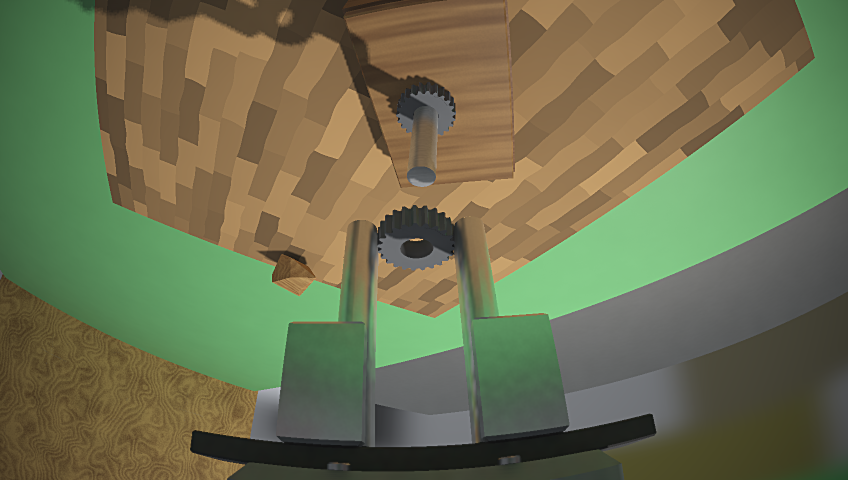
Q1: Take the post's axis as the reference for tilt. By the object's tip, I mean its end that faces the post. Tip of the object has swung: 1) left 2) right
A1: 1
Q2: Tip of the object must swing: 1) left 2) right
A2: 2
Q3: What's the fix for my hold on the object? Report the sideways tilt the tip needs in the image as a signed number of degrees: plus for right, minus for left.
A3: 4.8°
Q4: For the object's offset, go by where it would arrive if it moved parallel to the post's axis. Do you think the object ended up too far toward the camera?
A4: No
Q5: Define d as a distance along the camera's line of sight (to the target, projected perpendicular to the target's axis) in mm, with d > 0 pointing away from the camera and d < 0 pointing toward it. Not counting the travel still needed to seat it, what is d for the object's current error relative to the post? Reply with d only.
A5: 5.4
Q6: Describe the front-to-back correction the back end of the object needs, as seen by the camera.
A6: Leaning away from the camera
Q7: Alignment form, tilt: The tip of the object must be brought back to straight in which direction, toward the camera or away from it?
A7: The tip must be brought back 3.0° toward the camera.
